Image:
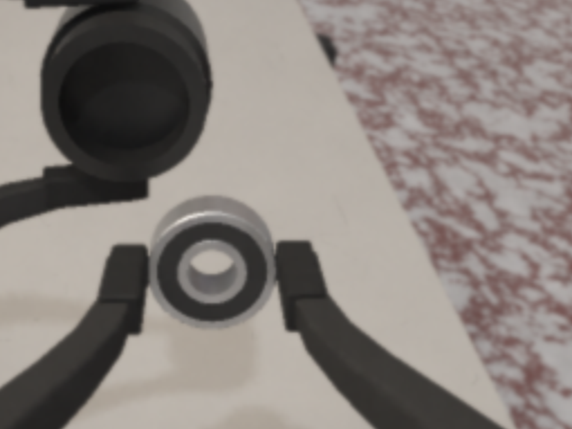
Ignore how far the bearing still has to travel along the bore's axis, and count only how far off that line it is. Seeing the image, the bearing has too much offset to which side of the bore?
The right
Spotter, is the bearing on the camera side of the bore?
No
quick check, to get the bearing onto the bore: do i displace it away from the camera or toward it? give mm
toward the camera, 27 mm
